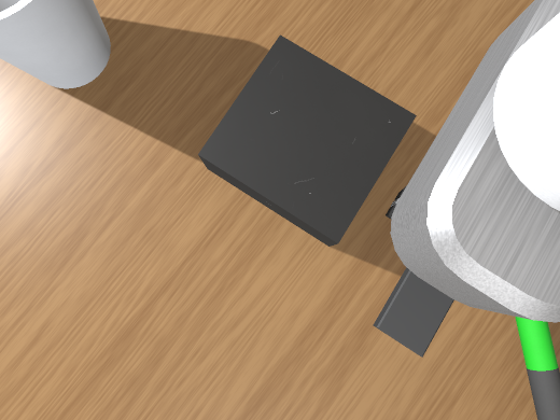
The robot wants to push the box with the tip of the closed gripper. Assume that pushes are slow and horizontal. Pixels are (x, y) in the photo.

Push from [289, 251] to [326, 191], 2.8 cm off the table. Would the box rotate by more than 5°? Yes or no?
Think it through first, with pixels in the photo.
In the photo, it goes mostly up.
The center of mass is at [305, 144]. Projected to the push's height, it's at [306, 140].
The push's line passes right of the center of mass.
Pushing up, right of the center of mass, turns it counterclockwise.
Answer: Yes
